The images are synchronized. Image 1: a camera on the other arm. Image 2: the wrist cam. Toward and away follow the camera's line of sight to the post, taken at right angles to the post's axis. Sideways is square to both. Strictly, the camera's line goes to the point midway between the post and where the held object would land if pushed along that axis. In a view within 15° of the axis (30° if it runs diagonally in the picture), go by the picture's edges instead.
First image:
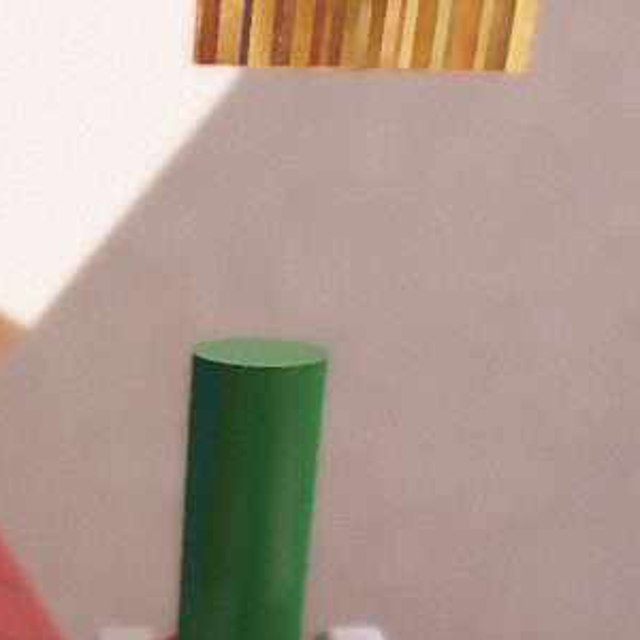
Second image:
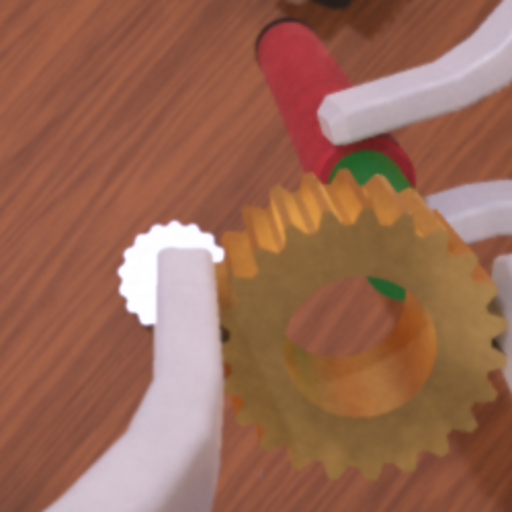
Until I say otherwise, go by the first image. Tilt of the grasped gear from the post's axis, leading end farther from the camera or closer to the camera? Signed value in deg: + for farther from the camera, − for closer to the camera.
0
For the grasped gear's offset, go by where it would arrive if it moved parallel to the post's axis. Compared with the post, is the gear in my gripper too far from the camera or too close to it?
It's too far from the camera.
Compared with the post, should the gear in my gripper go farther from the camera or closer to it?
It should go closer to the camera.
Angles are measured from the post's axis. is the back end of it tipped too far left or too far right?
right
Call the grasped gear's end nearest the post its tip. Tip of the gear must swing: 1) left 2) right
2
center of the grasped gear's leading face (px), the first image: (352, 69)
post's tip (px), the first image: (259, 351)
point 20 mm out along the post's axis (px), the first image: (281, 63)
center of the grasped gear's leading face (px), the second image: (337, 294)
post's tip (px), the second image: (407, 259)
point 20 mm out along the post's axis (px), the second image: (455, 341)
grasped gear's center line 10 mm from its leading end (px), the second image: (357, 341)
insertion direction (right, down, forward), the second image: [0.05, -0.22, 0.97]
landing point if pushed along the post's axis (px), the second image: (309, 220)
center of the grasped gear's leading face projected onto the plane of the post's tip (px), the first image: (328, 325)
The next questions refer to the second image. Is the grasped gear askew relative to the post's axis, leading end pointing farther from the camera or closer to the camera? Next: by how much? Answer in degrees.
farther, 1 degree
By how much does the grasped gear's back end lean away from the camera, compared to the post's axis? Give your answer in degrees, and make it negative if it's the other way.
-1
